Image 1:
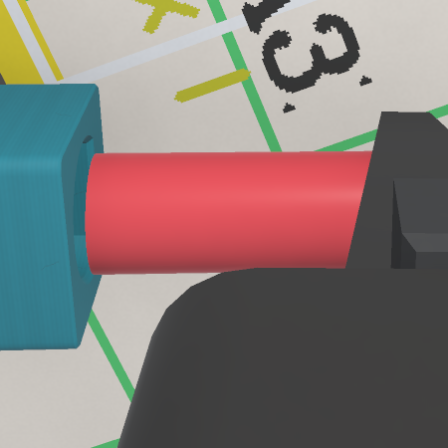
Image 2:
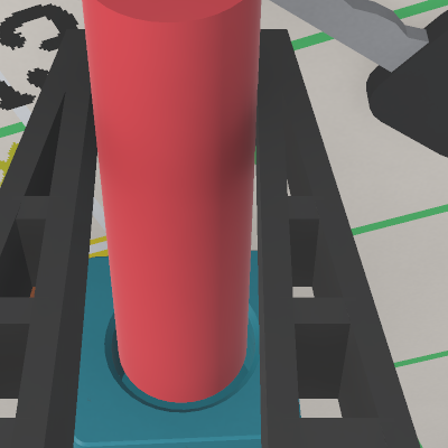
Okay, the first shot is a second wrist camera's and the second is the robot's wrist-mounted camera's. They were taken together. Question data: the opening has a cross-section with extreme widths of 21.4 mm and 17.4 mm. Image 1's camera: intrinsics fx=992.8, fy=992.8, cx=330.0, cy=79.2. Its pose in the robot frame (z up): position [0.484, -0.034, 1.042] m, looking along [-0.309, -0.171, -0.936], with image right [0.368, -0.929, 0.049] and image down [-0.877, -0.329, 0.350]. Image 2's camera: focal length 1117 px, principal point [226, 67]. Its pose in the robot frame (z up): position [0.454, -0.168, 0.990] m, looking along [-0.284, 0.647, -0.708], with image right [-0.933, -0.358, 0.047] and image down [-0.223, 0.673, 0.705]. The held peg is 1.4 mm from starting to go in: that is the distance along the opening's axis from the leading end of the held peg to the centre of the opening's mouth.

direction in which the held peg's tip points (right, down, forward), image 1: [-1.00, 0.00, -0.07]
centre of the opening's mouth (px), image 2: [183, 339]
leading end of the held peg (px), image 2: [182, 344]
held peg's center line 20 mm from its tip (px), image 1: [224, 211]

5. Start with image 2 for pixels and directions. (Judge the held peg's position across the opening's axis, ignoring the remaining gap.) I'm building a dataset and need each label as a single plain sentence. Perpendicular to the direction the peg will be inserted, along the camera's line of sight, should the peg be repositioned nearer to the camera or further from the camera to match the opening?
It should be repositioned further from the camera.

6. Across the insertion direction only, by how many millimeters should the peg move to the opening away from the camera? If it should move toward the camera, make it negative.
+1.6 mm
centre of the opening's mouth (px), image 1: [88, 209]
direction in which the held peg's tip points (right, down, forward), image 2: [-0.01, 0.72, 0.69]

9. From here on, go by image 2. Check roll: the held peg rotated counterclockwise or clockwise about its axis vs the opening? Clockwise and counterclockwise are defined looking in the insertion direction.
clockwise

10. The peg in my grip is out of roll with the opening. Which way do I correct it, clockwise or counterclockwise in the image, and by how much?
Counterclockwise, by 3°.
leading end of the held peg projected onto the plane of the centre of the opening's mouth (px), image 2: [183, 349]
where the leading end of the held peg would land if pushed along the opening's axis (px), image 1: [87, 213]
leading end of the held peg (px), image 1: [95, 213]
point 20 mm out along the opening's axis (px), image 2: [178, 260]
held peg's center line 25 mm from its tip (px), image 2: [179, 239]

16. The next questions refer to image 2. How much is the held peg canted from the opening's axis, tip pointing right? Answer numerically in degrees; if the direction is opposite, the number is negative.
-1
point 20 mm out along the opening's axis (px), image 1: [216, 207]

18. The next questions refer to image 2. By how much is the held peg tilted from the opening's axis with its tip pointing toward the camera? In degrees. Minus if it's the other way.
+1

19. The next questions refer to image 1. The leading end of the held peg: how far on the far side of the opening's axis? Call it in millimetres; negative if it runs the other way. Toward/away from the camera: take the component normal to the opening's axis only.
-1.4

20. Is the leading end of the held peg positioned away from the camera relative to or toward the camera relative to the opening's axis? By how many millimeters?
1.4 mm toward
